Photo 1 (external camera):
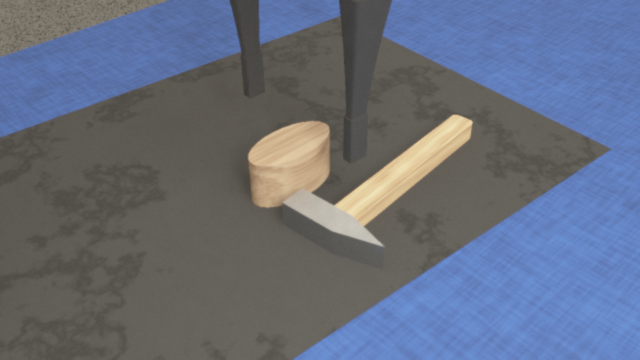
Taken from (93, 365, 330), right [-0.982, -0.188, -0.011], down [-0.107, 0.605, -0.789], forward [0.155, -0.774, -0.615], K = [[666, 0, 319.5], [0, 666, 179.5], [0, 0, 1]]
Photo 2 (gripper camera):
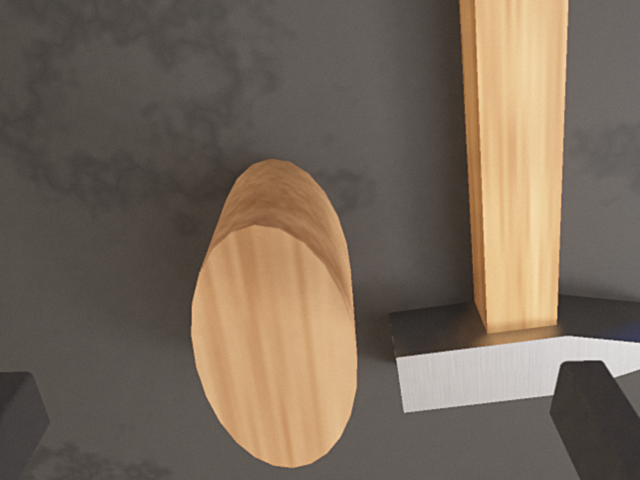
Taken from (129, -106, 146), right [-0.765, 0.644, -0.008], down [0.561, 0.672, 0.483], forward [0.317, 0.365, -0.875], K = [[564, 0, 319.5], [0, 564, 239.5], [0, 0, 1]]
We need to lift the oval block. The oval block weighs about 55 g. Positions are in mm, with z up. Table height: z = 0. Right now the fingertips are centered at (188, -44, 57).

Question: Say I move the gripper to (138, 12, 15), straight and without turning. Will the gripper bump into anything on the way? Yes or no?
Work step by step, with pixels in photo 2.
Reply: Path of the gripper's tip: (295, 392) to (565, 315)
Height above the table: 57 mm to 15 mm
After 37 mm, a finger hits the oval block at (205, 338).
Answer: Yes
